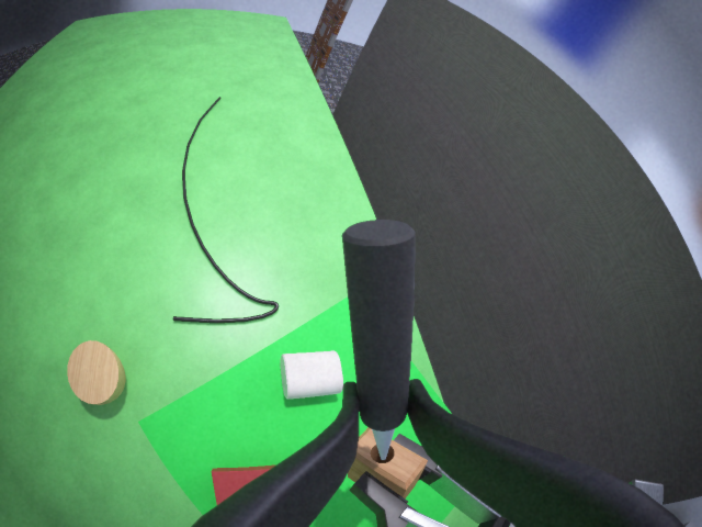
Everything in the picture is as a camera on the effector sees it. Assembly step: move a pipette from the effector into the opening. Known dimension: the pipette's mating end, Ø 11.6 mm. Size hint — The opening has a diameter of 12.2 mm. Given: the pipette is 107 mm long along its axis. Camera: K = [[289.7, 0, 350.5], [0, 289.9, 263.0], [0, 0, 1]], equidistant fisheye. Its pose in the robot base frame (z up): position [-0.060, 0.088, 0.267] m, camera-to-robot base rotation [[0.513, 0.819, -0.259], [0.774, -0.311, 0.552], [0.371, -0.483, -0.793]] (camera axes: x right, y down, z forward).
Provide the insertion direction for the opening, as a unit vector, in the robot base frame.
[0.61, 0.00, -0.79]

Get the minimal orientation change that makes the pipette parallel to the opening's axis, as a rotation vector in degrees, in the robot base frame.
[0, 5, 0]

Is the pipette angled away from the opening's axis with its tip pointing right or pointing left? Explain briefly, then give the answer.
Tip at (383, 458)
50 mm back along its center line: (383, 393)
If it were straight, that would be at (392, 399)
The difference has a component of 10.2 px left
At about 2.96 px/mm, that's 10.2 / 2.96 = 3.4 mm
Its back end leans asin(3.4 / 50) = 4° that way, so its tip points right
Answer: right

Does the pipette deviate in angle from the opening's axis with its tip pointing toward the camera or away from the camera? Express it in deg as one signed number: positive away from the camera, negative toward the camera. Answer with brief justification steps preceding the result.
Tip at (383, 458)
50 mm back along its center line: (383, 393)
If it were straight, that would be at (392, 399)
The difference has a component of 5.5 px away from the camera
At about 2.34 px/mm, that's 5.5 / 2.34 = 2.4 mm
Its back end leans asin(2.4 / 50) = 3° that way, so its tip points toward the camera
Answer: -3

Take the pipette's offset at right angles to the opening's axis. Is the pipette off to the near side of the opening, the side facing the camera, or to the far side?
near

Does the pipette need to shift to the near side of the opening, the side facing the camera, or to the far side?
far

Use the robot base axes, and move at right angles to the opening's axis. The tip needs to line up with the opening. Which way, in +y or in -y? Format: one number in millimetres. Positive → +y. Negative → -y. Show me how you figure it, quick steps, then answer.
Move right ≈ -0.8 mm, along [0.61, 0.63, 0.48]
Move away from the camera ≈ 7.4 mm, along [-0.50, 0.78, -0.39]
y: -0.8 × 0.63 + 7.4 × 0.78 = 5.3 mm
Answer: 5.3

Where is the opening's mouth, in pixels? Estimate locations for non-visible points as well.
(382, 453)

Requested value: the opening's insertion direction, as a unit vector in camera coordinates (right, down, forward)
[0.02, 0.88, 0.47]

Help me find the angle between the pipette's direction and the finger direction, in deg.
66

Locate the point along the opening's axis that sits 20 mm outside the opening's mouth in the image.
(385, 435)

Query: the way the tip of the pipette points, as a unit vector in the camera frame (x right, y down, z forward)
[0.08, 0.91, 0.41]

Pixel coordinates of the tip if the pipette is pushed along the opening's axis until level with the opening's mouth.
(381, 465)
